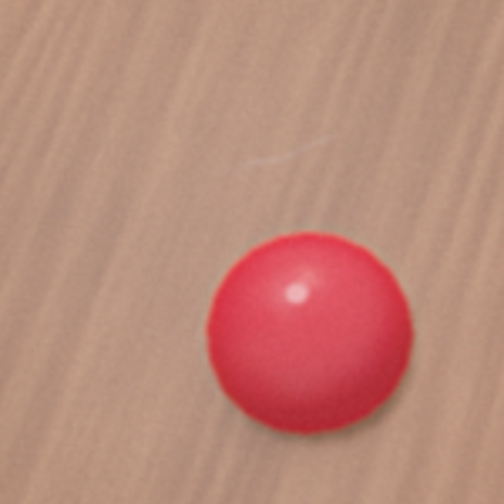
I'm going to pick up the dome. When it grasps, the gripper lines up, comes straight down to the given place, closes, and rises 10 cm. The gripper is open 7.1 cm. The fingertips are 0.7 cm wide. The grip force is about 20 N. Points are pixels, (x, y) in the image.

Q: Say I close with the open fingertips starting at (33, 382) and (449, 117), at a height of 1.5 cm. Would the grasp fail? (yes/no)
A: yes
